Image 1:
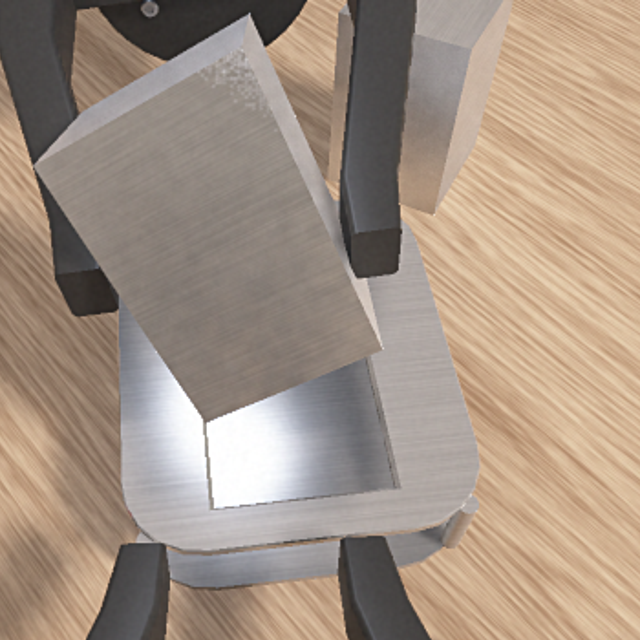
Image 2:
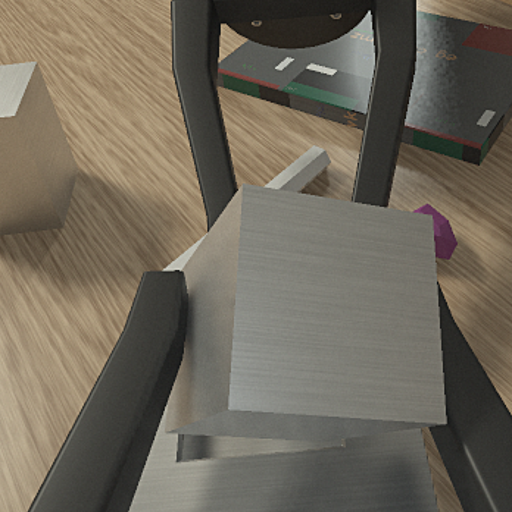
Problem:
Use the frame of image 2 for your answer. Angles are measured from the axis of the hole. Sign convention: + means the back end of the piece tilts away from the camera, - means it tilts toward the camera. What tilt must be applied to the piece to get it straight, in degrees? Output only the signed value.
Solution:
+30.0

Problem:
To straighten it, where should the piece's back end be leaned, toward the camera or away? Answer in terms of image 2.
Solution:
It should be leaned away from the camera.

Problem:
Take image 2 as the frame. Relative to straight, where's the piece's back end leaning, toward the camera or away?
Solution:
It's leaning toward the camera.

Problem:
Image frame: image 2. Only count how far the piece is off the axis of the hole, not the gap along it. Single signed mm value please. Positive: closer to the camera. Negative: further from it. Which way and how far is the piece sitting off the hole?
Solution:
6.6

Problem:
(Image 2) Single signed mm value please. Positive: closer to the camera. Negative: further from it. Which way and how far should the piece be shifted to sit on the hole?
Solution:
-6.6

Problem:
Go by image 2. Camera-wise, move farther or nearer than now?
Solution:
Farther

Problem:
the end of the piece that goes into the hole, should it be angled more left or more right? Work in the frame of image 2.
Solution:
right

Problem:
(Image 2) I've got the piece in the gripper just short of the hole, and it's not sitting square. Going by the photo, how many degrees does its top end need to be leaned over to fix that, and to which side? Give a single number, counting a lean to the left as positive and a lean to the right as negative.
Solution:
18.1°
